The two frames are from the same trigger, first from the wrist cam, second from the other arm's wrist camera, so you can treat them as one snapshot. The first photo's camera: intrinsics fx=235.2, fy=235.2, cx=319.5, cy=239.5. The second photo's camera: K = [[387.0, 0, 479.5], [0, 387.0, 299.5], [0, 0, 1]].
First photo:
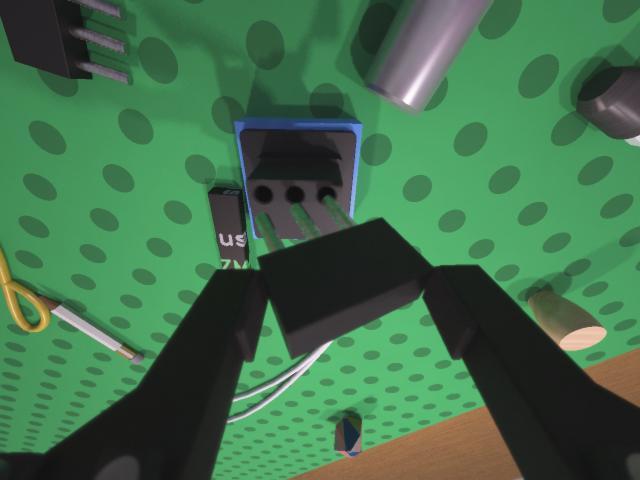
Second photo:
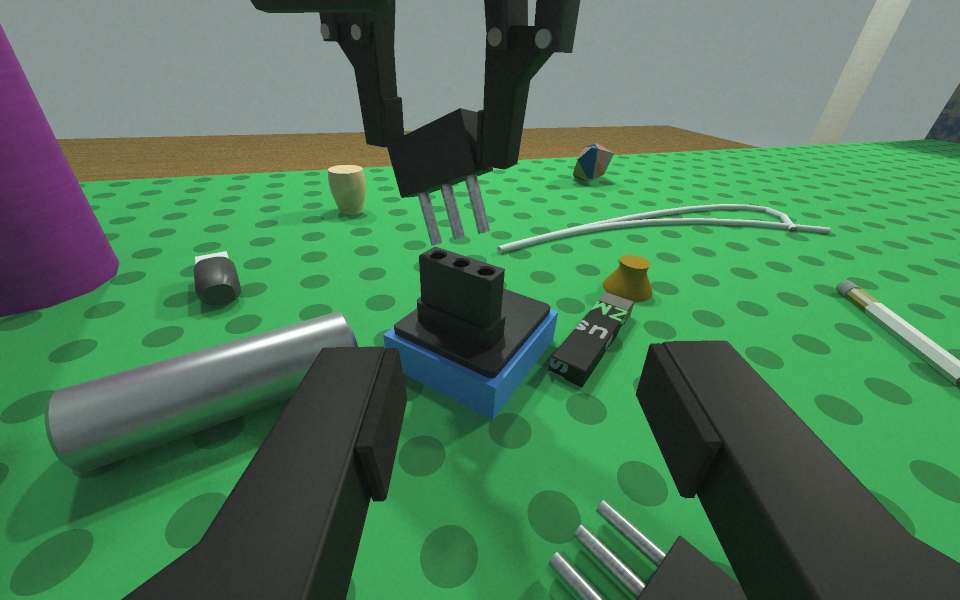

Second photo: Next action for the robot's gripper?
Swing the held piece's rear end 15 deg to the right and 24 deg nearer to the camera, pivoting on its leading end. Roll it 2 deg clockwise, as seen from its rear end. Move the held piece 1.6 mm nearer to the camera. Then slide it straight in.
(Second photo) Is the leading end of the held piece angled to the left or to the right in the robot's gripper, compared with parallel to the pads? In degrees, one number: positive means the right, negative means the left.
25
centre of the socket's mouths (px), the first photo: [294, 195]
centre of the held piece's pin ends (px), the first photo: [296, 209]
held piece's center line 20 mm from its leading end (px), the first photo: [321, 247]
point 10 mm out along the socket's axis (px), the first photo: [292, 206]
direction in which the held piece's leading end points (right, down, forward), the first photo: [-0.43, -0.64, 0.64]
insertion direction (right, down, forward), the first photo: [0.00, -0.55, 0.83]
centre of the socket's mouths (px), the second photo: [460, 262]
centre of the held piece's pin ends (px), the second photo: [459, 238]
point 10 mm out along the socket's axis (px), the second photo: [461, 240]
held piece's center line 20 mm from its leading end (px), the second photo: [446, 188]
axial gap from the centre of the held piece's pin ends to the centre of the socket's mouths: 9.8 mm
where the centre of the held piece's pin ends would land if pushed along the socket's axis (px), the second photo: [459, 260]
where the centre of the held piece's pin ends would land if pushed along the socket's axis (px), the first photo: [298, 197]
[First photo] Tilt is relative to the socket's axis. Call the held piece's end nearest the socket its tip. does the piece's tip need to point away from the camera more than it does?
yes
